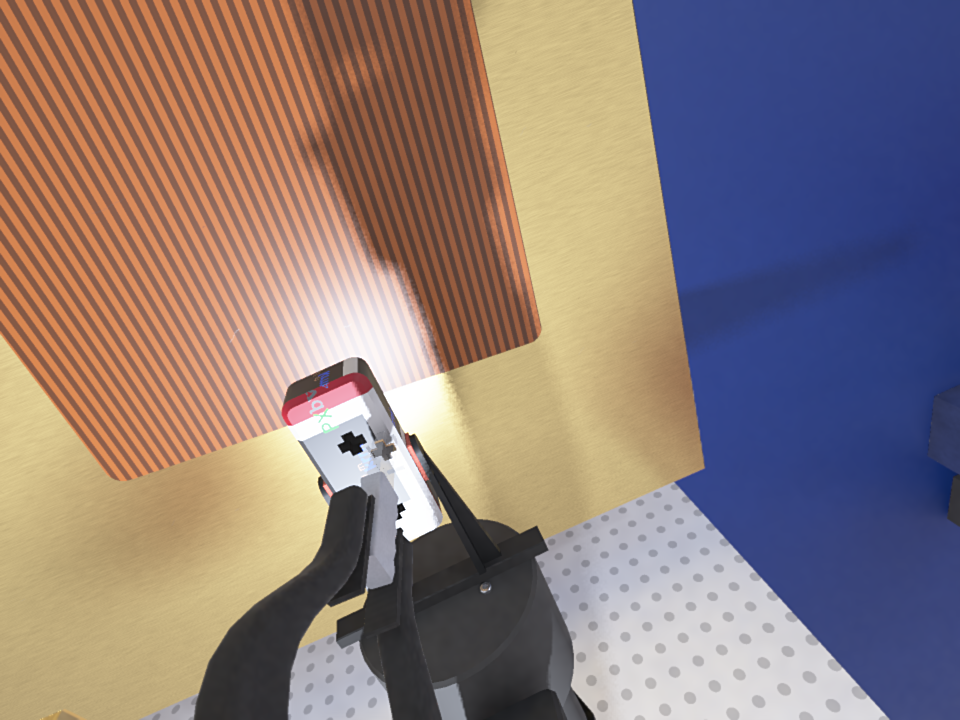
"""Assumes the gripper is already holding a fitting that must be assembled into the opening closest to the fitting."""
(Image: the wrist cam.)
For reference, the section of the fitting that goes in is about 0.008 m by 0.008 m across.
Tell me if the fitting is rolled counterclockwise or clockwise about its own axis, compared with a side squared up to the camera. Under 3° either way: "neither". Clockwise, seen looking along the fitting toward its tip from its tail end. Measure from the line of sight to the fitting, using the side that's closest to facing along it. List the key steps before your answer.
Across its tip, its midline runs from (374, 443) to (395, 437)
Square to the camera, that would run from (373, 439) to (396, 441)
So it's rolled about 28° counterclockwise
Answer: counterclockwise

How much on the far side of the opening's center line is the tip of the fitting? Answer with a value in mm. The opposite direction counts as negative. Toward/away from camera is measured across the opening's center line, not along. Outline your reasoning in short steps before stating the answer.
Tip at (384, 440), opening at (352, 443)
Gap along the axis ≈ 1.8 mm
Pushed straight in, it lands at (384, 437)
Its miss has a component of 3.1 px toward the camera
Scale that way ≈ 2.56 px/mm
Offset = 3.1 / 2.56 = 1.2 mm
Answer: -1.2

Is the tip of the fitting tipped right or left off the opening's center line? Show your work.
Tip at (384, 440)
50 mm back along its center line: (372, 566)
If it were straight, that would be at (395, 542)
The difference has a component of 24.7 px left
At about 4.02 px/mm, that's 24.7 / 4.02 = 6.1 mm
Its tail end leans asin(6.1 / 50) = 7° that way, so its tip points right
Answer: right

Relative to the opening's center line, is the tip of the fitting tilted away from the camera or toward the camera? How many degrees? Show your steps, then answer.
If it were straight, the fitting would be seen about 31° from end-on
It's seen about 40° from end-on
Its tail end leans 40 - 31 = 9° away from the camera, so its tip points toward the camera
Answer: toward, 9°

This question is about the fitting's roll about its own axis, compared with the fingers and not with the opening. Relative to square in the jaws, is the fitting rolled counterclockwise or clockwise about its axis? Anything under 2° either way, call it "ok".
clockwise
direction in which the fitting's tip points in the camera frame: [-0.09, -0.51, 0.85]
